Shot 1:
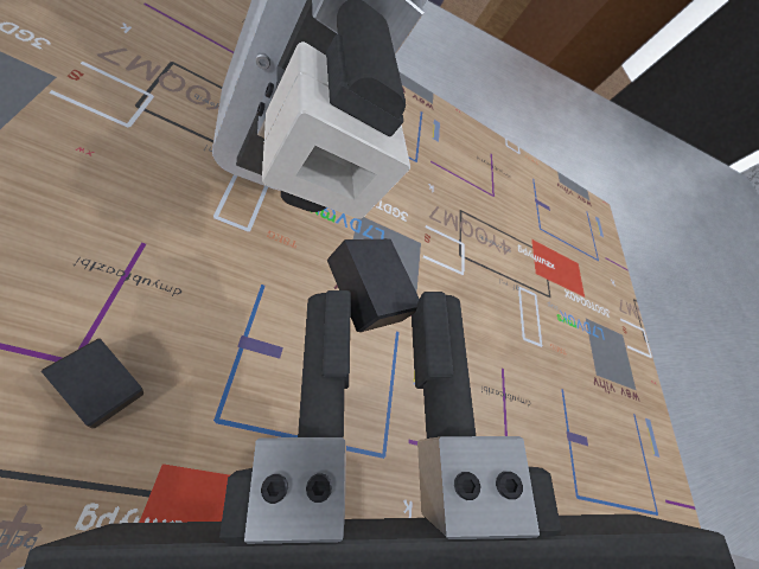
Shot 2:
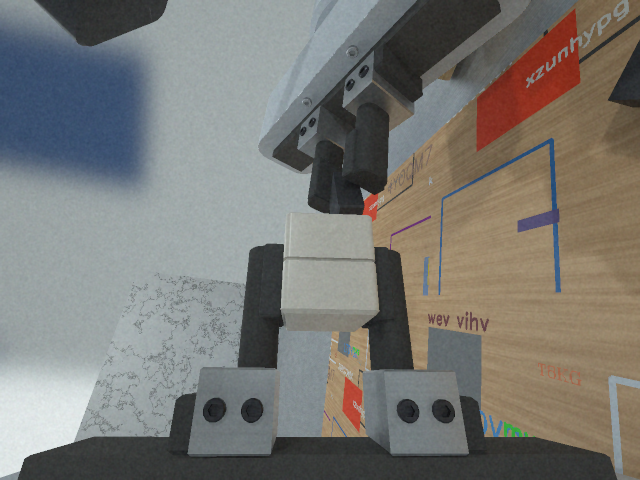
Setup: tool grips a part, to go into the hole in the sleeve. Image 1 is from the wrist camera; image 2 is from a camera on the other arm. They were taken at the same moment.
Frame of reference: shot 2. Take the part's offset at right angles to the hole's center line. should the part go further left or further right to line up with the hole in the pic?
further left
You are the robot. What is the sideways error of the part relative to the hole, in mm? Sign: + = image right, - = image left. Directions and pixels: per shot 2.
+8.4 mm
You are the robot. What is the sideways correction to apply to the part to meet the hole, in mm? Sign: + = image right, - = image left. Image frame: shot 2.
-8.4 mm
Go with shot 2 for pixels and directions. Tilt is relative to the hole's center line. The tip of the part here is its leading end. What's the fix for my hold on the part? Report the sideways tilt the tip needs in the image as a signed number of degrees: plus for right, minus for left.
-4°
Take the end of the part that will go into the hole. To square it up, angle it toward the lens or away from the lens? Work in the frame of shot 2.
Away from the lens
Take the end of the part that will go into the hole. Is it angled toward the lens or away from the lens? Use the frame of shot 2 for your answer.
Toward the lens
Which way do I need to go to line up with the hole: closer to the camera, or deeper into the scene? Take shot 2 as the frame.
Closer to the camera.
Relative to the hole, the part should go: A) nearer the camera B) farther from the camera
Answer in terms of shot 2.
A
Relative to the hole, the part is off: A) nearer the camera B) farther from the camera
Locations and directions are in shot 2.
B
